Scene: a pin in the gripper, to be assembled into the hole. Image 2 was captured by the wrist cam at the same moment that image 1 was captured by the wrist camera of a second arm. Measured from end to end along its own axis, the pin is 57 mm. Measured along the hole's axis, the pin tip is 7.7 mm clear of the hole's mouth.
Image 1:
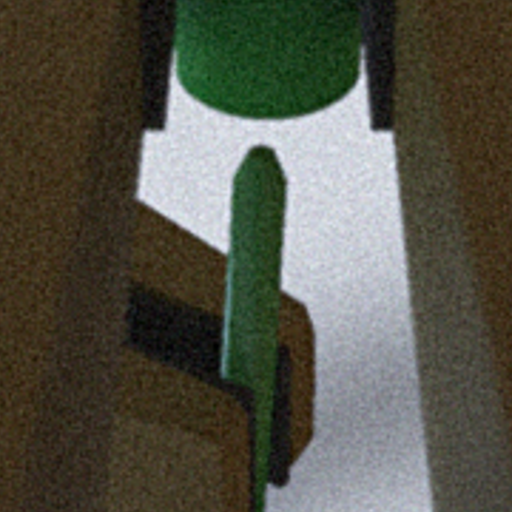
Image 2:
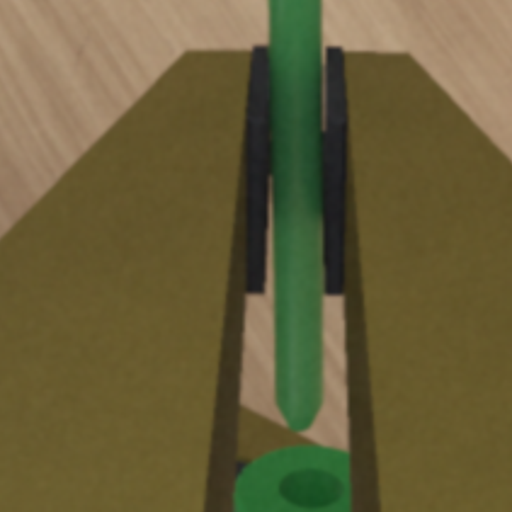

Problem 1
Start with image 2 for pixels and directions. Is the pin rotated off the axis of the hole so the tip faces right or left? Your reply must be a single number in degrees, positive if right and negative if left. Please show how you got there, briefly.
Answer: Tip at (299, 424)
30 mm back along its center line: (296, 160)
If it were straight, that would be at (303, 153)
The difference has a component of 6.3 px left
At about 10.68 px/mm, that's 6.3 / 10.68 = 0.6 mm
Its tail end leans asin(0.6 / 30) = 1° that way, so its tip points right
Answer: 1
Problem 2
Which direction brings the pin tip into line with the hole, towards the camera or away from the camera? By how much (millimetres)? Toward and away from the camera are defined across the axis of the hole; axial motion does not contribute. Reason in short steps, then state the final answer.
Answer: Image 2: tip at (299, 424), hole at (311, 488)
Image 1: tip at (261, 152), hole at (268, 70)
Let g be the gap along the axis, d the offset away from image 2's camera, and s the offset to the right in image 2
s ≈ -1.3 mm
In image 2 it looks 6.2 mm out along the axis: 0.81 g + 0.59 d = 6.2
In image 1 it looks -0.6 mm across the axis (right is positive): 0.88 d + 0.48 s = -0.6
Solving: g = 7.6 mm, d = 0.0 mm
Answer: 0.0 mm
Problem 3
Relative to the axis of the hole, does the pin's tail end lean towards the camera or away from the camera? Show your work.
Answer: Tip at (299, 424)
30 mm back along its center line: (296, 160)
If it were straight, that would be at (303, 153)
The difference has a component of 6.7 px towards the camera
At about 4.48 px/mm, that's 6.7 / 4.48 = 1.5 mm
Its tail end leans asin(1.5 / 30) = 3° that way, so its tip points away from the camera
Answer: towards
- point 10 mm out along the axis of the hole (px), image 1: (268, 167)
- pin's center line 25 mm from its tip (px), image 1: (248, 373)
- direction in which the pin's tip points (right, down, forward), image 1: [0.05, -0.88, -0.46]
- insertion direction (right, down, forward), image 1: [0.00, -0.89, -0.46]
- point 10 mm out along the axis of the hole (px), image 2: (312, 404)
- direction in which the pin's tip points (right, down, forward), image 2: [0.01, 0.91, 0.41]
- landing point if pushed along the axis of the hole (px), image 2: (298, 487)
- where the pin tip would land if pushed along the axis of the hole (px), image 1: (261, 78)
